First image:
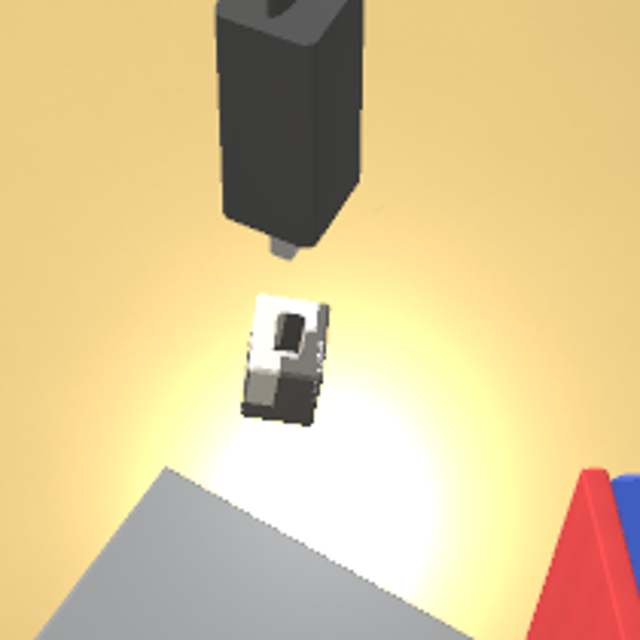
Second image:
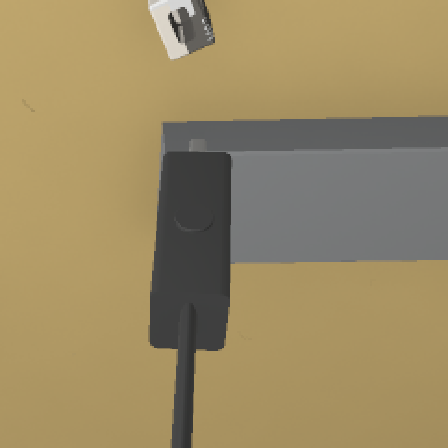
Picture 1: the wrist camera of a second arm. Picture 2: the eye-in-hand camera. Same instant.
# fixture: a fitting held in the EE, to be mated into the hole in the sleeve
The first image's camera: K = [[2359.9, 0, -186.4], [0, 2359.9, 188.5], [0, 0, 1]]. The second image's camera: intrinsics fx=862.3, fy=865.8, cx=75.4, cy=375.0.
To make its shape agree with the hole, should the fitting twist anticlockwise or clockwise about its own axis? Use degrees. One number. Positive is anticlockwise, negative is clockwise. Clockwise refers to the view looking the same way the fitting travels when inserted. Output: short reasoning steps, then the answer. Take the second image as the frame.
Across its leading end, its midline runs from (189, 152) to (205, 153)
Matched to the hole, that would run from (189, 155) to (205, 150)
So it's rolled about 23° clockwise
Final answer: 23
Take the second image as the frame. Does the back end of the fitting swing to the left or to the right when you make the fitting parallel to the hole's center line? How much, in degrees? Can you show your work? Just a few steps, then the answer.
Leading end at (197, 152)
50 mm back along its center line: (183, 414)
If it were straight, that would be at (232, 401)
The difference has a component of 51.0 px to the left
At about 8.45 px/mm, that's 51.0 / 8.45 = 6.0 mm
Its back end leans asin(6.0 / 50) = 7° that way, so its leading end points to the right
Final answer: Right, 7°
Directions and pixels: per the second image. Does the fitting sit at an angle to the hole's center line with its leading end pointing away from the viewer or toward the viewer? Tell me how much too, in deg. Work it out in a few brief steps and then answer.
If it were straight, the fitting would be seen about 35° from end-on
It's seen about 38° from end-on
Its back end leans 38 - 35 = 3° away from the viewer, so its leading end points toward the viewer
Final answer: Toward, 3°
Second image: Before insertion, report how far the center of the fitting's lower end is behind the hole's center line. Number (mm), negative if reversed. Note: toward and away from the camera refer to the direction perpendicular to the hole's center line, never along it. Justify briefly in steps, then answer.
The second image: leading end at (197, 152), hole at (182, 25)
The first image: leading end at (292, 240), hole at (290, 335)
Let g be the gap along the axis, d the offset away from the second image's camera, and s the offset to the right in the second image
s ≈ -0.5 mm
In the second image it looks 18.6 mm out along the axis: 0.46 g + 0.89 d = 18.6
In the first image it looks 9.4 mm out along the axis: 0.61 g - 0.78 d - 0.12 s = 9.4
Solving: g = 25.3 mm, d = 7.8 mm
Final answer: 7.8
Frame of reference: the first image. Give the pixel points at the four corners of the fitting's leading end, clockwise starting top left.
(293, 217), (316, 226), (290, 263), (267, 254)
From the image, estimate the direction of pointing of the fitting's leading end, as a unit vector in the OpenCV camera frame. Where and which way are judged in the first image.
[0.16, 0.65, 0.74]
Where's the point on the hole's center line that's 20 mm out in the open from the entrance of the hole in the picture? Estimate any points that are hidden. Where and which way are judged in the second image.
(191, 89)
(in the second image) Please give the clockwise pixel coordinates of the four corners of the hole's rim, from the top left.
(166, 14), (185, 5), (197, 37), (179, 45)
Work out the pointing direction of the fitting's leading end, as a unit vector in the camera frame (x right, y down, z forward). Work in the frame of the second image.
[0.12, -0.79, 0.60]
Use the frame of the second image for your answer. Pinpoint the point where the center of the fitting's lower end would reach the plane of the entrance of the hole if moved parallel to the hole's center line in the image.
(185, 68)
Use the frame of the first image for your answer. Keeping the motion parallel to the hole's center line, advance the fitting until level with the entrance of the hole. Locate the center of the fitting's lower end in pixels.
(263, 386)
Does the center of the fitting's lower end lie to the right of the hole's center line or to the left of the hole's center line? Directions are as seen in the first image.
Left
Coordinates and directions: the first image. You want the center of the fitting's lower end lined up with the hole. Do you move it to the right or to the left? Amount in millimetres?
Right, 1.7 mm
